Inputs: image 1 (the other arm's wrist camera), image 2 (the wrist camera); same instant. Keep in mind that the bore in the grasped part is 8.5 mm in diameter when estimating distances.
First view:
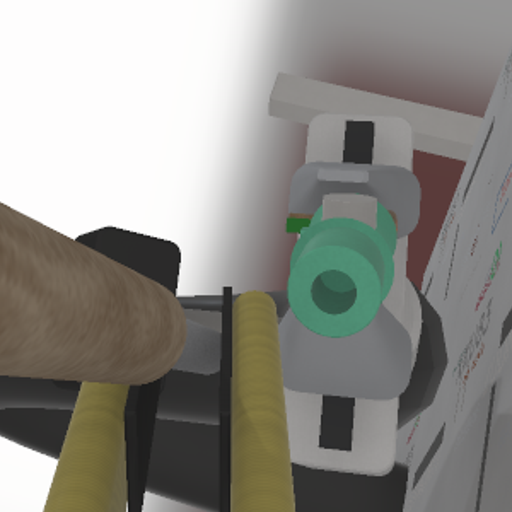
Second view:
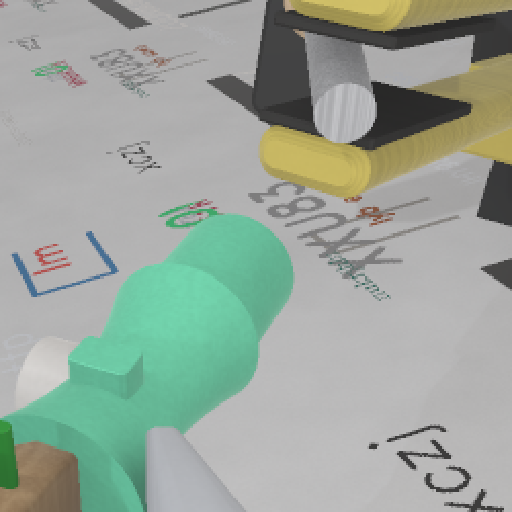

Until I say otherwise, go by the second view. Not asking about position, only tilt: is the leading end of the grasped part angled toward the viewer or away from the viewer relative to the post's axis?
away
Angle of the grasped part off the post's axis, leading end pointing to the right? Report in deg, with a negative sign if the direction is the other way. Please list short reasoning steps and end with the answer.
Leading end at (237, 268)
50 mm back along its center line: (72, 476)
If it were straight, that would be at (232, 506)
The difference has a component of 158.9 px to the left
At about 8.87 px/mm, that's 158.9 / 8.87 = 17.9 mm
Its tail end leans asin(17.9 / 50) = 21° that way, so its leading end points to the right
Answer: 21
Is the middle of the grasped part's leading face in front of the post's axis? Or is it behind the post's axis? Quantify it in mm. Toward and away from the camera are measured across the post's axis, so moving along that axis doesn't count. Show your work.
Leading end at (237, 268), post at (345, 114)
Gap along the axis ≈ 3.5 mm
Pushed straight on, it lands at (237, 256)
Its miss has a component of 130.1 px away from the viewer
Scale that way ≈ 6.62 px/mm
Offset = 130.1 / 6.62 = 19.7 mm
Answer: 19.7 mm behind
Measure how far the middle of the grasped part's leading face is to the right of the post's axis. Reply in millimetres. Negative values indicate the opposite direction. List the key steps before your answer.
Leading end at (237, 268), post at (345, 114)
Gap along the axis ≈ 3.5 mm
Pushed straight on, it lands at (237, 256)
Its miss has a component of 115.5 px to the left
Scale that way ≈ 7.17 px/mm
Offset = 115.5 / 7.17 = 16.1 mm
Answer: -16.1
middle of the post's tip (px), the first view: (207, 351)
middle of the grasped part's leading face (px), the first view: (333, 292)
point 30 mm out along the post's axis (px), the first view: (235, 359)
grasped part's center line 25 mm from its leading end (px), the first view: (343, 262)
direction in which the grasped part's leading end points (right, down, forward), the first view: [-0.19, 0.12, -0.97]
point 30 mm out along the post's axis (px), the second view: (364, 223)
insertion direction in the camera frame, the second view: [0.07, -0.69, 0.72]
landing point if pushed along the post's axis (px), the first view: (332, 289)
